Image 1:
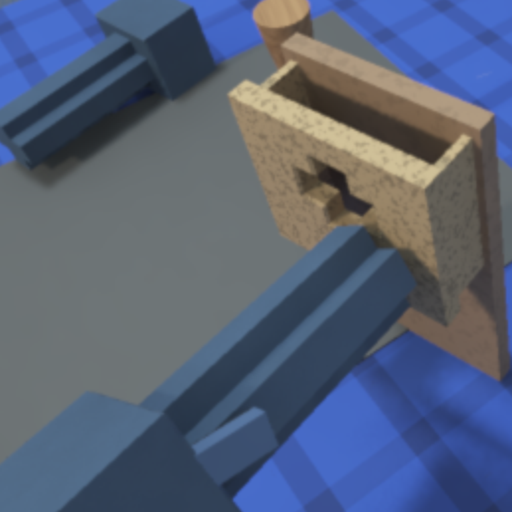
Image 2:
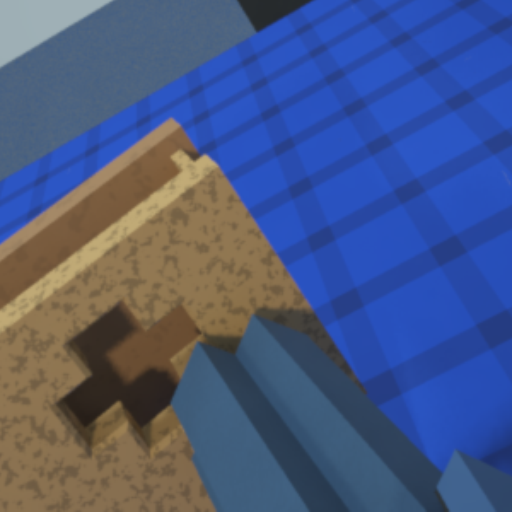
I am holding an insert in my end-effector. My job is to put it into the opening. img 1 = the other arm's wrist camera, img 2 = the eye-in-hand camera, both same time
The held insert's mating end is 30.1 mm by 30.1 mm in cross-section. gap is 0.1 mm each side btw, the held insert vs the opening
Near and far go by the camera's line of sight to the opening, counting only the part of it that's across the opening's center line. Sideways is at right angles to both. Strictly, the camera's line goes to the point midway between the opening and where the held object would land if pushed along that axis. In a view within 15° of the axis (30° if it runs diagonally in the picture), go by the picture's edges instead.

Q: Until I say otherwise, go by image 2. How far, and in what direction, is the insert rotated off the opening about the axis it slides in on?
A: 31 degrees counterclockwise
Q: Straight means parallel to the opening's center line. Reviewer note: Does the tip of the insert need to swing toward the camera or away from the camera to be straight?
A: The tip needs to swing 7° toward the camera.
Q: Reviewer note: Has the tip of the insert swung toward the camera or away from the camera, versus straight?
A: The tip has swung 7° away from the camera.
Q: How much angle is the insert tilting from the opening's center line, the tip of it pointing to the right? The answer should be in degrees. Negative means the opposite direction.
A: 0
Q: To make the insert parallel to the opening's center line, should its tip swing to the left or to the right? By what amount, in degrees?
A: 0°
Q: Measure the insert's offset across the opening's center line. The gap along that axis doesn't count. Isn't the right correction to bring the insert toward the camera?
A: Yes
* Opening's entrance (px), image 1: (335, 200)
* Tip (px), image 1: (374, 266)
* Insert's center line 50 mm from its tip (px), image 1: (254, 384)
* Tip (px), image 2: (249, 395)
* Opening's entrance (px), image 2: (138, 379)
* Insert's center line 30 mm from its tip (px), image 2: (314, 487)
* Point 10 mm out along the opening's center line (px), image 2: (152, 410)
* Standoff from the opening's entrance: 5 mm
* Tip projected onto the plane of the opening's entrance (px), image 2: (239, 380)
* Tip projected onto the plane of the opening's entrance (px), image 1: (384, 254)
